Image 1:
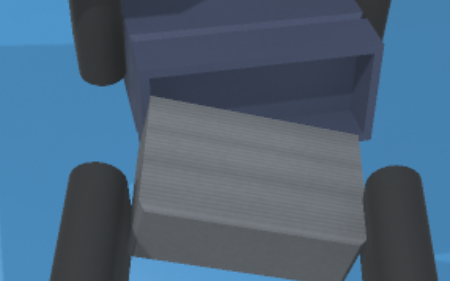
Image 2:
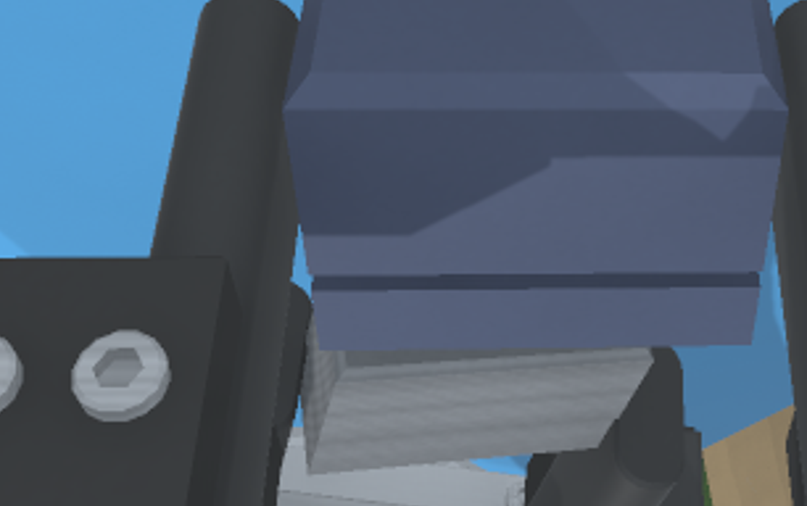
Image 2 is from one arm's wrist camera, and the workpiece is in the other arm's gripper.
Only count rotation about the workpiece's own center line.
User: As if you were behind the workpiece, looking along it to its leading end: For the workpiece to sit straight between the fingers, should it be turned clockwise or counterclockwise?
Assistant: counterclockwise
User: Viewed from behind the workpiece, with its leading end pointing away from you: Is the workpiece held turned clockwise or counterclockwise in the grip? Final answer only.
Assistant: clockwise
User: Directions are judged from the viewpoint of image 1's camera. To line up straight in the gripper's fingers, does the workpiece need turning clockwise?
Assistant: no
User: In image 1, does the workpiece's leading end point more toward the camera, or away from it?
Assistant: away
